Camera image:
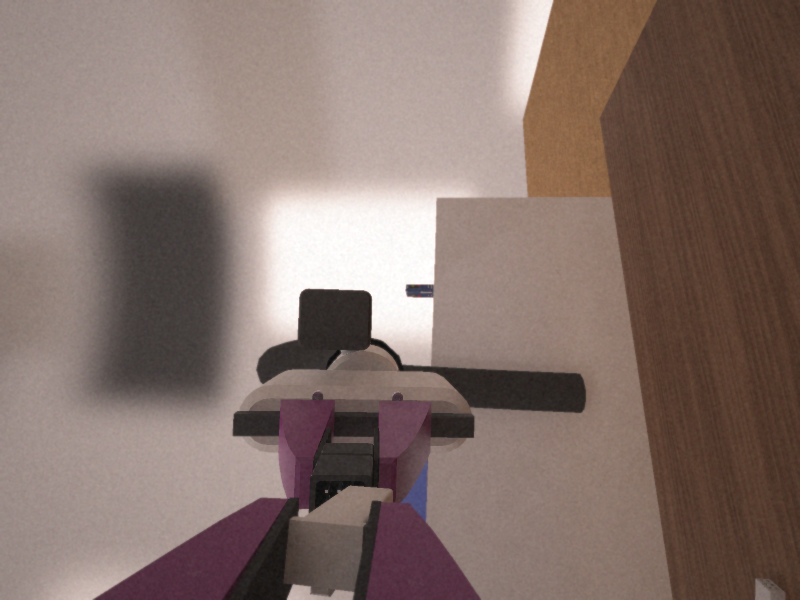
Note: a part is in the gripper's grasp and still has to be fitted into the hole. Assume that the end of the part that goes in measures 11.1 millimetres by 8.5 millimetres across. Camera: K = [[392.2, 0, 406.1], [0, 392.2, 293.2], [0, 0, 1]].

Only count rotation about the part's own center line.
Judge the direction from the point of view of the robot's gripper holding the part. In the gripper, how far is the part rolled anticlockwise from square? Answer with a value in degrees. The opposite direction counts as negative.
-0.4
